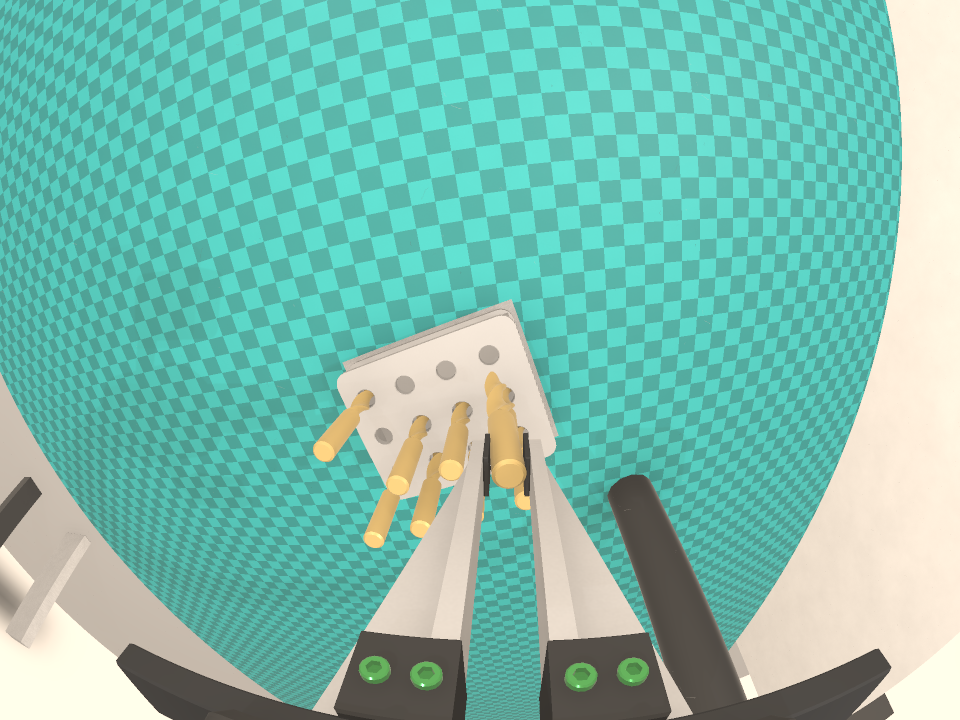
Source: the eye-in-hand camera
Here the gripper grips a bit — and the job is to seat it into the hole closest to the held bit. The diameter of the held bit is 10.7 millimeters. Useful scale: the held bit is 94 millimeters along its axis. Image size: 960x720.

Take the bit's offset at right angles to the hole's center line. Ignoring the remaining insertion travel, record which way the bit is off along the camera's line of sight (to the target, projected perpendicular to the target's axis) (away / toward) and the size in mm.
Away, 7.1 mm

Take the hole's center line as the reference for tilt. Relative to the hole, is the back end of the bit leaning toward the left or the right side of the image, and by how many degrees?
Toward the right side, 3 degrees

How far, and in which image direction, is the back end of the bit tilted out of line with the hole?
3° to the right

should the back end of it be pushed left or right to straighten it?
left

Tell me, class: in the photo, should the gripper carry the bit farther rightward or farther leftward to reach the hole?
It should carry it farther leftward.
